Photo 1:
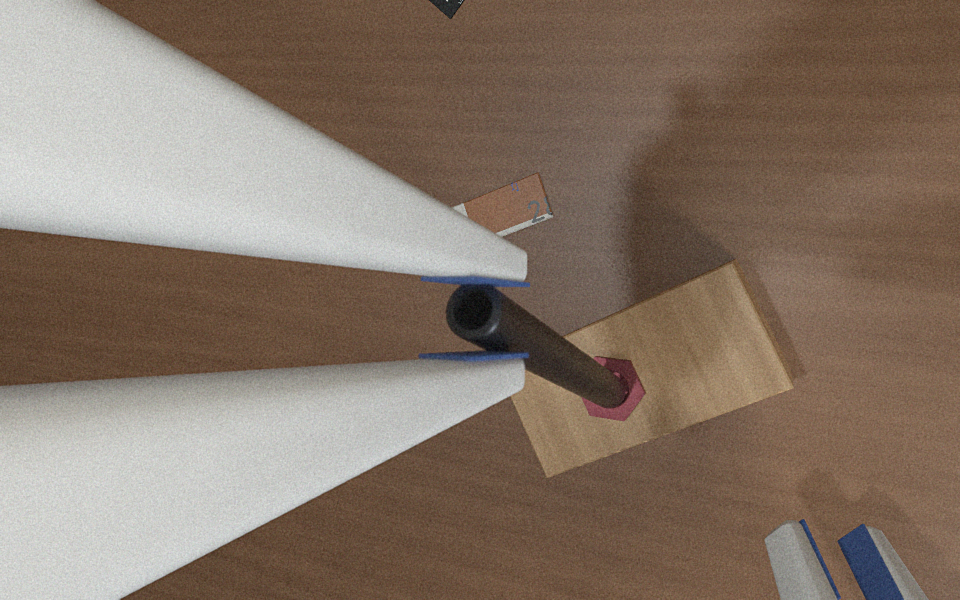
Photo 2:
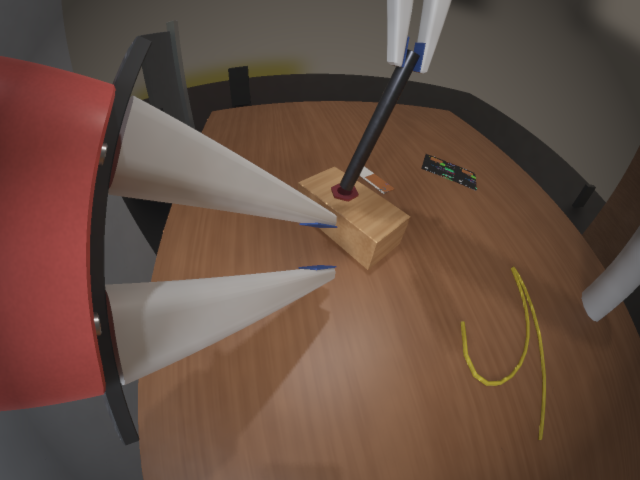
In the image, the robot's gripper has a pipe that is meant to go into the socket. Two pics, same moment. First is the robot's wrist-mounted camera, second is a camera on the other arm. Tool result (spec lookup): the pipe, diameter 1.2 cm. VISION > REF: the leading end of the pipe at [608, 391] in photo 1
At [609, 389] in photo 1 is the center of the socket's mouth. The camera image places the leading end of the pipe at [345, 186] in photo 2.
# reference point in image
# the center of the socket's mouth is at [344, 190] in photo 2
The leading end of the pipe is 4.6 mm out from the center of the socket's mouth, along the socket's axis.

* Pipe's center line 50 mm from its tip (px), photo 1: [570, 368]
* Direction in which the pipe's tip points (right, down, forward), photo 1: [0.38, 0.24, 0.89]
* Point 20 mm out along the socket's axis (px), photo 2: [347, 171]
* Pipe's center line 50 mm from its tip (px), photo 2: [371, 135]
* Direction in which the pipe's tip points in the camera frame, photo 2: [-0.35, 0.70, 0.63]
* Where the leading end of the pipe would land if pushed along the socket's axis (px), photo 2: [345, 191]
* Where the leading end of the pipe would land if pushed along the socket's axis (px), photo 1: [611, 388]
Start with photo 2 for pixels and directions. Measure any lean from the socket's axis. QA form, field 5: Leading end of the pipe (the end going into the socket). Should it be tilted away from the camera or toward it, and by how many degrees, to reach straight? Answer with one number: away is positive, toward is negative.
9°
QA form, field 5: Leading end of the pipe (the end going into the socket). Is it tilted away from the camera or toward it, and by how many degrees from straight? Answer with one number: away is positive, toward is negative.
-9°
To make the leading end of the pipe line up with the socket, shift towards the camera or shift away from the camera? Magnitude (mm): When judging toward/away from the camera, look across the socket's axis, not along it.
Away, 0.5 mm
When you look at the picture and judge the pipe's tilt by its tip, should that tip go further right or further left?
The tip should go further right.
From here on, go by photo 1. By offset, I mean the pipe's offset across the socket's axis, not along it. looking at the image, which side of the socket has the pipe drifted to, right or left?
right
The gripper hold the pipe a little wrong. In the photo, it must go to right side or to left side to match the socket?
Left side
